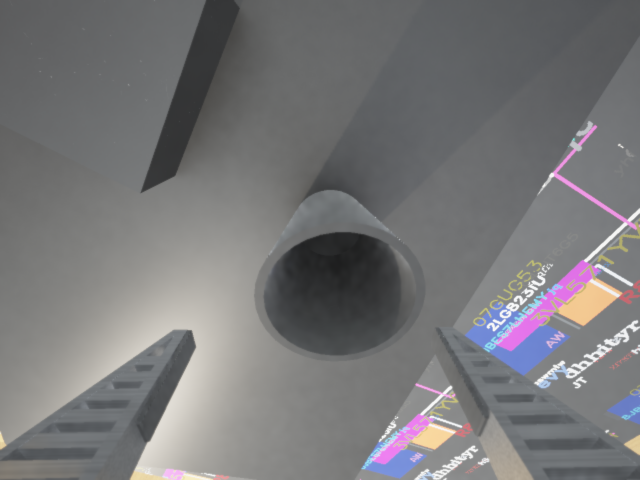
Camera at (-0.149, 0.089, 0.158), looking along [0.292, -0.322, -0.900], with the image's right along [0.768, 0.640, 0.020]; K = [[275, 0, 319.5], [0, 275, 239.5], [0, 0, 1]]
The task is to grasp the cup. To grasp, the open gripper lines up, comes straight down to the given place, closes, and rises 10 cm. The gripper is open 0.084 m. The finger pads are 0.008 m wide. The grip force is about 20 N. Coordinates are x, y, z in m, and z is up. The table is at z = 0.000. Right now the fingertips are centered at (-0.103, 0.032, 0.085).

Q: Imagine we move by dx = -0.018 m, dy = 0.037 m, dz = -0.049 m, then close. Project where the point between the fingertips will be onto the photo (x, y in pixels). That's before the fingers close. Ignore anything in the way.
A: (335, 188)

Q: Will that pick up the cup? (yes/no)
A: no
